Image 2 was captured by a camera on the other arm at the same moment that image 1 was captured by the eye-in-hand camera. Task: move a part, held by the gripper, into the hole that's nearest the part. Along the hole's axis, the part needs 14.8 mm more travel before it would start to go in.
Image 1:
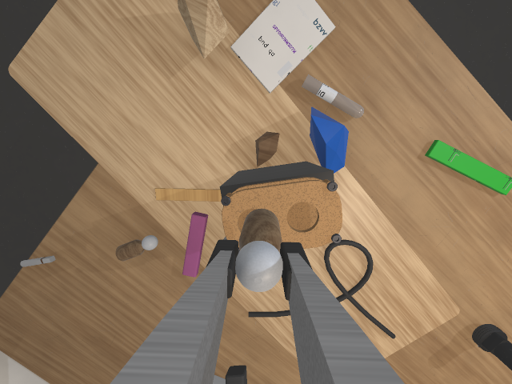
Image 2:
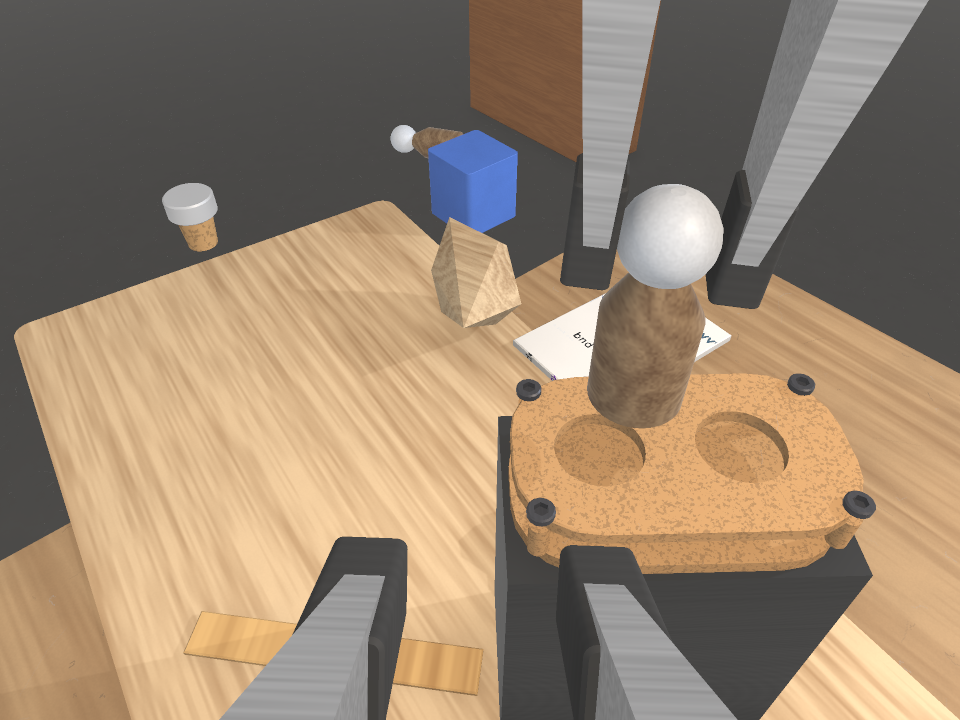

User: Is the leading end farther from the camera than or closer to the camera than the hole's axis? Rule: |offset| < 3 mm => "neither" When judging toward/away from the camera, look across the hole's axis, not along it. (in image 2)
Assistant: Farther
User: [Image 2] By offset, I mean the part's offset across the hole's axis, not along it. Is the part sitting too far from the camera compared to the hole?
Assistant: Yes
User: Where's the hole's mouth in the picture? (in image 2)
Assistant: (599, 448)
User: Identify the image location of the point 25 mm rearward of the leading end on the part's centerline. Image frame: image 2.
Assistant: (652, 310)
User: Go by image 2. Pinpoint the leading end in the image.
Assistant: (634, 393)
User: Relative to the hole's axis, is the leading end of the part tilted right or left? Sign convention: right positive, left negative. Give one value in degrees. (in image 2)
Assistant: 0
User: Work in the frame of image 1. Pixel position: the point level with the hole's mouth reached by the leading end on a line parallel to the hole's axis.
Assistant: (262, 217)
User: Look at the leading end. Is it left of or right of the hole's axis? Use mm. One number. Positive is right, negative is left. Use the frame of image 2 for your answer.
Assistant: 5
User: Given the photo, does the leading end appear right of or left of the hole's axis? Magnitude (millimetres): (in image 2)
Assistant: 5 mm right
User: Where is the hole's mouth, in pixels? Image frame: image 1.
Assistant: (253, 223)
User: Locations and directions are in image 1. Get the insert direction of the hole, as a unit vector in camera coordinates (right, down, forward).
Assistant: [0.04, -0.20, 0.98]
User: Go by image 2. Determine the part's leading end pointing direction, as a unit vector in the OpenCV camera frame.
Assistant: [0.00, 0.71, 0.70]
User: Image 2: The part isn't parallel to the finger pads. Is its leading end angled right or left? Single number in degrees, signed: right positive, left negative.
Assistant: 2
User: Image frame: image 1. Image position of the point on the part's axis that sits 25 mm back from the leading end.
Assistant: (260, 244)
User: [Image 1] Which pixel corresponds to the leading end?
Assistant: (261, 225)
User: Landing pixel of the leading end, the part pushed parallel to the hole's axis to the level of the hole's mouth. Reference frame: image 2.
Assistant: (624, 434)
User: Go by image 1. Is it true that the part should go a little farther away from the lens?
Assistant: Yes
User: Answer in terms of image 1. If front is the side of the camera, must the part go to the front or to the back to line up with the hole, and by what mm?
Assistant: To the back, 6 mm.
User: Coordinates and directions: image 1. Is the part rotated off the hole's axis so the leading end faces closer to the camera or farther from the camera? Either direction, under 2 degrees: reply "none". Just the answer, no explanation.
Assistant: none
